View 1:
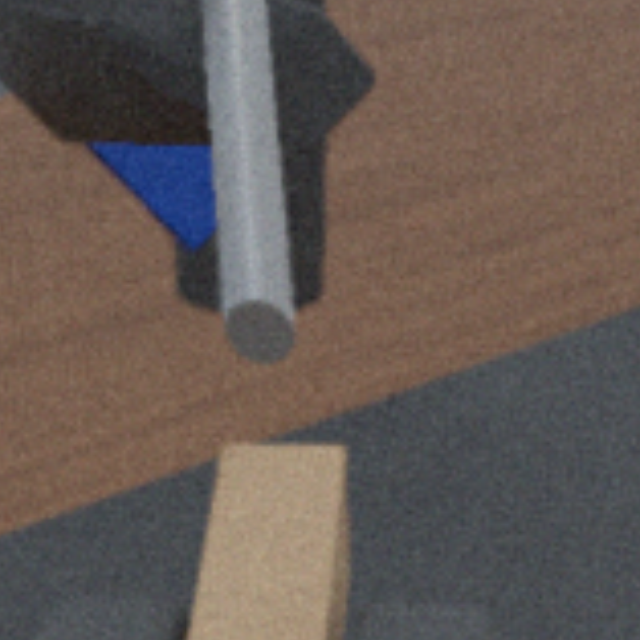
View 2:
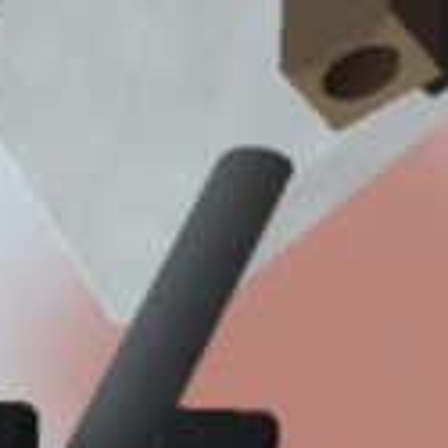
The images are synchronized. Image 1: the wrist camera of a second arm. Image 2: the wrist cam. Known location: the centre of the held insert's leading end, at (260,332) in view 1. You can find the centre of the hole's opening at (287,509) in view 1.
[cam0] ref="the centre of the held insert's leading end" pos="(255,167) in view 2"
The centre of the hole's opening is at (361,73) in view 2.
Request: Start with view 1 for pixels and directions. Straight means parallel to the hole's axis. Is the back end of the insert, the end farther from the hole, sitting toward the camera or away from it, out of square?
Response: Toward the camera
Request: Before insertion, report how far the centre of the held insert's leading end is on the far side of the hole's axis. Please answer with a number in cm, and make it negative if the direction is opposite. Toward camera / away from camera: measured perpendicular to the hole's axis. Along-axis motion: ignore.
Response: -0.99
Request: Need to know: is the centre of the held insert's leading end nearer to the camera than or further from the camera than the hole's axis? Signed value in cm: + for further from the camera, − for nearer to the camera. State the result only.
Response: -0.99
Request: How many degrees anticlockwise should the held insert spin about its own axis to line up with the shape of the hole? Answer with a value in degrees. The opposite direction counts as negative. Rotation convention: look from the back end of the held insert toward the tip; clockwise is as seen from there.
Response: 11
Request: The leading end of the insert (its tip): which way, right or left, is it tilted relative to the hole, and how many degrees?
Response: Right, 11°
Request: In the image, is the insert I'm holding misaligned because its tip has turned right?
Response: Yes
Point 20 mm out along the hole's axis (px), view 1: (307,360)
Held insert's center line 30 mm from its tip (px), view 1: (237,43)
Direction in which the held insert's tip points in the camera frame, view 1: [0.10, 0.86, -0.50]
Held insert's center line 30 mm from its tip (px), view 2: (127,416)
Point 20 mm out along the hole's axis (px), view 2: (368,219)
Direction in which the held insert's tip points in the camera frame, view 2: [0.35, -0.74, 0.57]
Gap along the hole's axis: 0.83 cm
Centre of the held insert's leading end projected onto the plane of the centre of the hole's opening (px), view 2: (255,109)
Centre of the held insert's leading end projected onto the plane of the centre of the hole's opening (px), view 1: (249,395)
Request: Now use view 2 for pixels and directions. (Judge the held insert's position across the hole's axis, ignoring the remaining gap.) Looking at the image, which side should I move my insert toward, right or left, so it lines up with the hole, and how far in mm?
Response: Right, 9.9 mm
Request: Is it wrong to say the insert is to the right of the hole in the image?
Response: Yes
